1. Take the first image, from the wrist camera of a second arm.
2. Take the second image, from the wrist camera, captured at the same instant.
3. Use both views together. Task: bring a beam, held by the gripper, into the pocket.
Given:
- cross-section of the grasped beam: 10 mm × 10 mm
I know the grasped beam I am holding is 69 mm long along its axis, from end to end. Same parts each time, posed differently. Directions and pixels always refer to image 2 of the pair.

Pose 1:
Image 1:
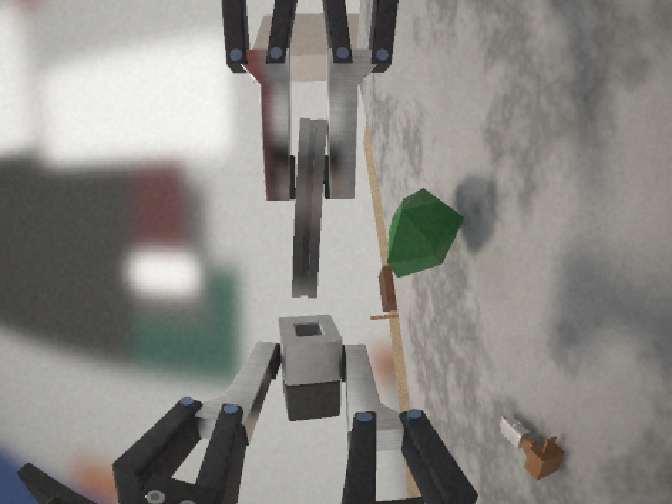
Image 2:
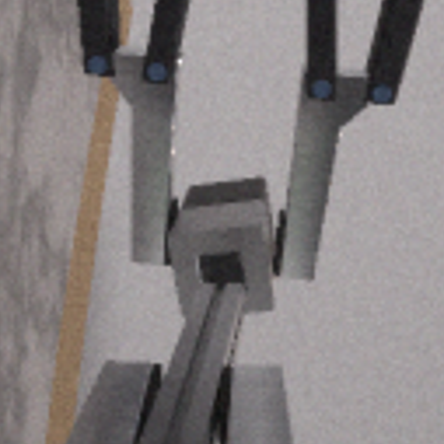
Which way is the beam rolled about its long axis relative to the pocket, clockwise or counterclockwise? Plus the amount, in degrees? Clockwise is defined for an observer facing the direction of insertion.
Clockwise, 7 degrees

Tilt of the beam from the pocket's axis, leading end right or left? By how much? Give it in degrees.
Right, 3 degrees

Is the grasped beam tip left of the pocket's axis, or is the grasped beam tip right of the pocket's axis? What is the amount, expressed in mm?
Right, 2 mm

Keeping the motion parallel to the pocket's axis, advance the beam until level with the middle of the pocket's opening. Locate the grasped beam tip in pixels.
[227, 275]

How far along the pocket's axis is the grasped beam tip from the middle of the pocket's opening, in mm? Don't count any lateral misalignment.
17 mm

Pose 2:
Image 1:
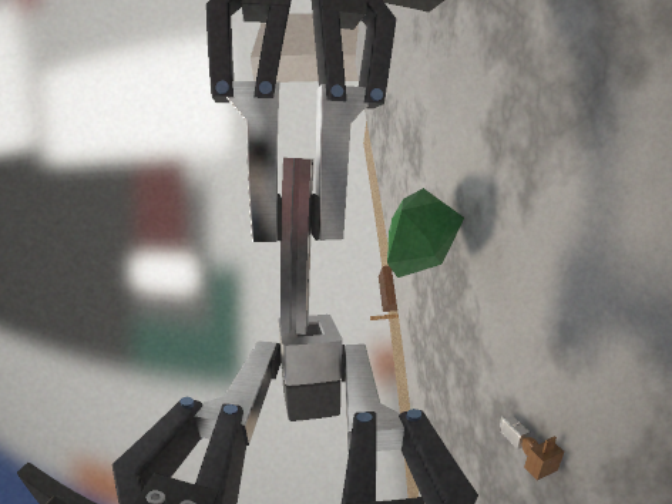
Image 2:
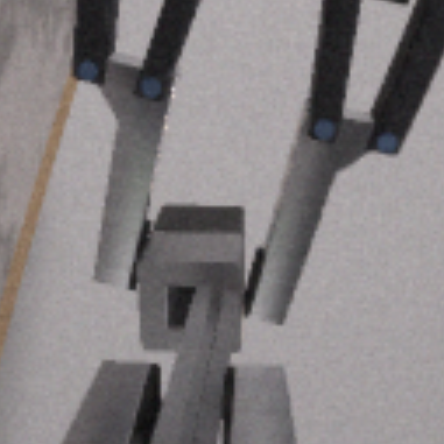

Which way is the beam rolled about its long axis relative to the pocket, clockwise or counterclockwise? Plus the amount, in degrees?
Clockwise, 16 degrees

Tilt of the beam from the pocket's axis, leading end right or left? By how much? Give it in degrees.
Right, 2 degrees

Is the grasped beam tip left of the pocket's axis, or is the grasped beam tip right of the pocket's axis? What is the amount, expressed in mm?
Right, 5 mm

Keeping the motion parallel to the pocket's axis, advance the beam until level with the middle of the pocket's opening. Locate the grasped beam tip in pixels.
[214, 301]

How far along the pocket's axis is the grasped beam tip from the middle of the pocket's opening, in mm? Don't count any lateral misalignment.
2 mm
